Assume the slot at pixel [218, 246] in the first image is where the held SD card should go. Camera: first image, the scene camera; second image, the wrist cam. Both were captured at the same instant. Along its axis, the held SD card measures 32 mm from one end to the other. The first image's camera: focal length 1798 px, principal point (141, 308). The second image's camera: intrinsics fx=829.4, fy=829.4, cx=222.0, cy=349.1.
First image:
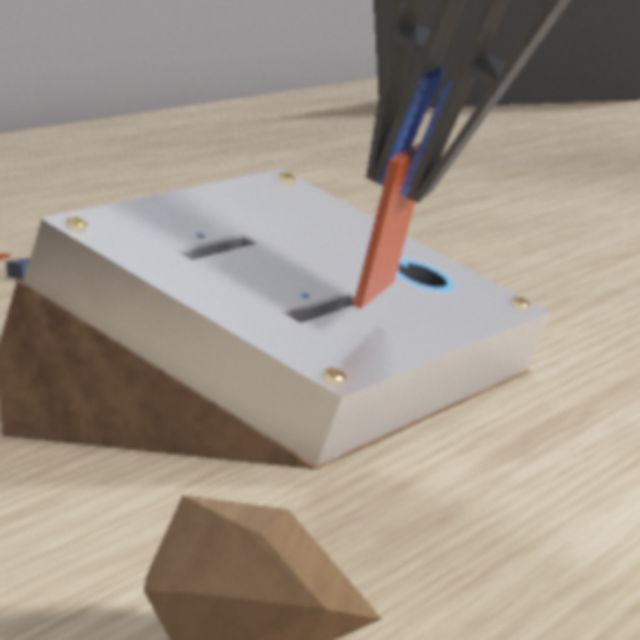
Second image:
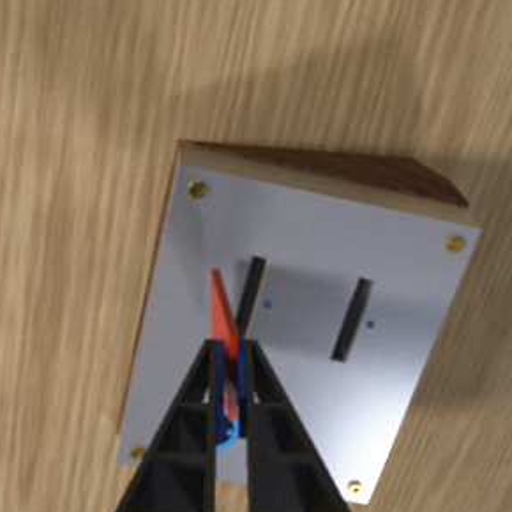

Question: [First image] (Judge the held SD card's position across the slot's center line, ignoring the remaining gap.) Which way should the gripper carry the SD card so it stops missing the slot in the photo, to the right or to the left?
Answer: It should carry it to the left.

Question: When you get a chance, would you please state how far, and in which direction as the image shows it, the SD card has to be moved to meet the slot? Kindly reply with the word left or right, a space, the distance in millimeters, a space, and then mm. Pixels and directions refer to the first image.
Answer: left 35.1 mm

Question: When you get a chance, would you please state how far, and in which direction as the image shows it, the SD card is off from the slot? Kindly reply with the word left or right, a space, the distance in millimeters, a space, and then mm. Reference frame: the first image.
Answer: right 35.1 mm

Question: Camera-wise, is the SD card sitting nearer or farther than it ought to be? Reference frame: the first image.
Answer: nearer

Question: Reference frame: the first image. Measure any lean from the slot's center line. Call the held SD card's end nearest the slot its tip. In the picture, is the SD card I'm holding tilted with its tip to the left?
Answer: No

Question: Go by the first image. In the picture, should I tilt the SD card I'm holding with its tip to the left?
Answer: Yes

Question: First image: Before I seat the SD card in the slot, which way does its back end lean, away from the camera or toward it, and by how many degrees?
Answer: Away from the camera, by 3 degrees.
